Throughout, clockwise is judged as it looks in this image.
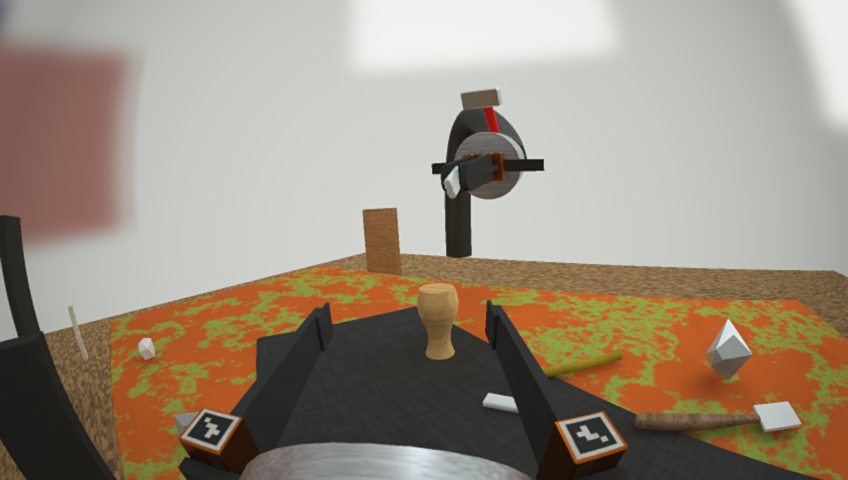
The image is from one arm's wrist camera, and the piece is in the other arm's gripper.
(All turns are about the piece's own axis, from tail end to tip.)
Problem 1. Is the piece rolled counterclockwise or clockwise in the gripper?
counterclockwise
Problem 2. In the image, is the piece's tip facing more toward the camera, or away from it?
toward
